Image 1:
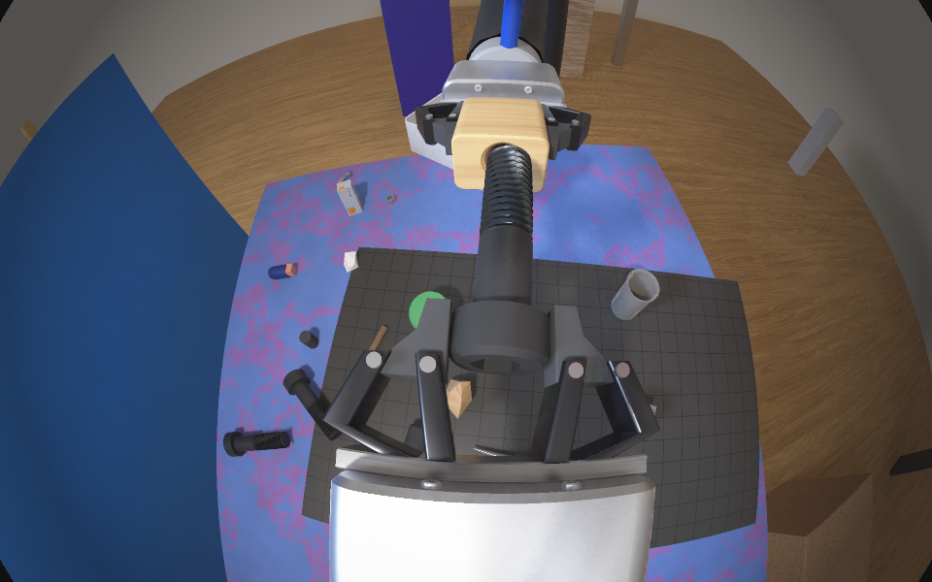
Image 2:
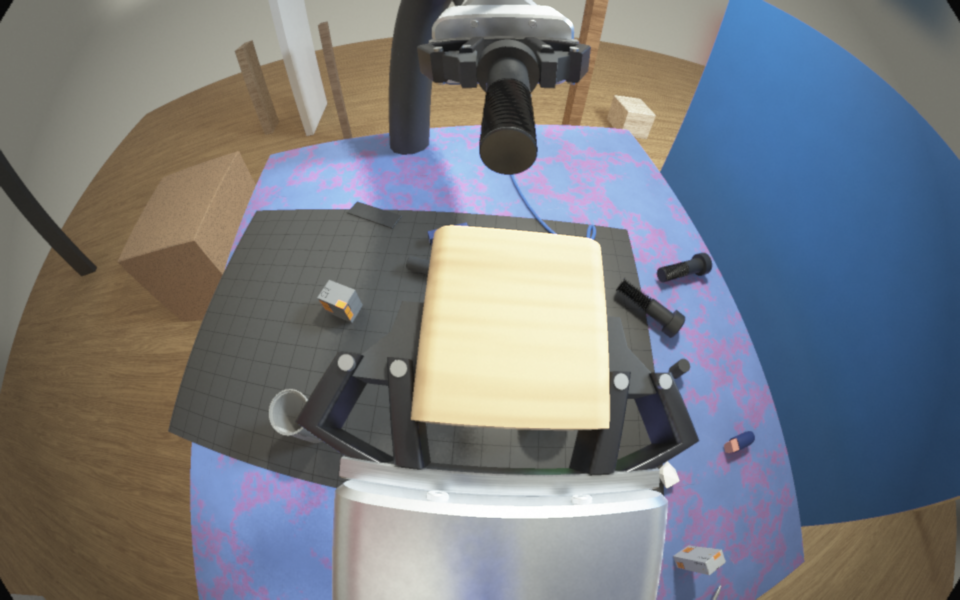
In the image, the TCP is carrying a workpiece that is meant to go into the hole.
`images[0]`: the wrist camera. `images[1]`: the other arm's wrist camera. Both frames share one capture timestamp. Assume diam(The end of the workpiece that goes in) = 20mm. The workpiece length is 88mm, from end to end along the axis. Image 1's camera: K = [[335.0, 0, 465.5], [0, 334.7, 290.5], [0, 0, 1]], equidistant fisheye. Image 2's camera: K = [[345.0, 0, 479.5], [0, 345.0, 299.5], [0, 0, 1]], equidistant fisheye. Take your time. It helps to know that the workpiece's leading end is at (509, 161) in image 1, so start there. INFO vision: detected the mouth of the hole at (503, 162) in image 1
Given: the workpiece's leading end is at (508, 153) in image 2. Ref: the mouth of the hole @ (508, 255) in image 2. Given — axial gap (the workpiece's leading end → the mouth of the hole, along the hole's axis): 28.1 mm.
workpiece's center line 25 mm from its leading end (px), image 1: (507, 203)
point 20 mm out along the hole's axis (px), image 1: (502, 183)
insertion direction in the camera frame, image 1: [0.11, -0.81, 0.57]
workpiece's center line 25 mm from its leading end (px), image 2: (508, 118)
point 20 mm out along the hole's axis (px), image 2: (509, 206)
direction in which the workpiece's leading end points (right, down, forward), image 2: [-0.06, 0.85, -0.52]
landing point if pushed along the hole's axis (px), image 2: (506, 222)
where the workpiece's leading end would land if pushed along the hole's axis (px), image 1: (509, 131)
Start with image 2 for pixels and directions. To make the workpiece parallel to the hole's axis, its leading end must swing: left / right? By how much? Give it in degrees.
1 degree left
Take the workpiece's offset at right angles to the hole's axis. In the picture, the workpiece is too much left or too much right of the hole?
Too much left
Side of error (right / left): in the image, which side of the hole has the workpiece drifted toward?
Left
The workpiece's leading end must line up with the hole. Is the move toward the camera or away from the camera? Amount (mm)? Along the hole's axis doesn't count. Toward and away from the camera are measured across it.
19 mm away
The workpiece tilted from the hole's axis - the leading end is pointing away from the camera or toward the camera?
toward
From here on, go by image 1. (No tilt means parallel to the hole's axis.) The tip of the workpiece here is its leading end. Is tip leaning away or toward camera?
toward
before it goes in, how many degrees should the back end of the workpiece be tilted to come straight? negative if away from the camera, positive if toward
+10°
